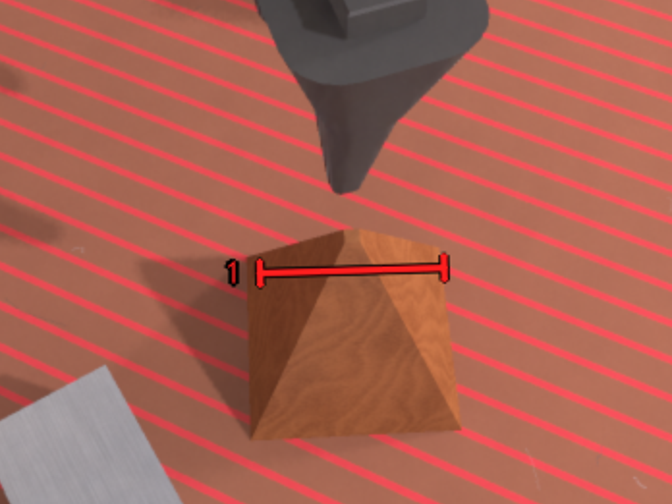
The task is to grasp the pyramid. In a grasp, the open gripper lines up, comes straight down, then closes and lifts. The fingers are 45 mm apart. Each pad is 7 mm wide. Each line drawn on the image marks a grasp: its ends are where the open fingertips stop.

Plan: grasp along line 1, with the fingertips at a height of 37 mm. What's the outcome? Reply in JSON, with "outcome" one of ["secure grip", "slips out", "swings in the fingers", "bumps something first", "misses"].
{"outcome": "secure grip"}
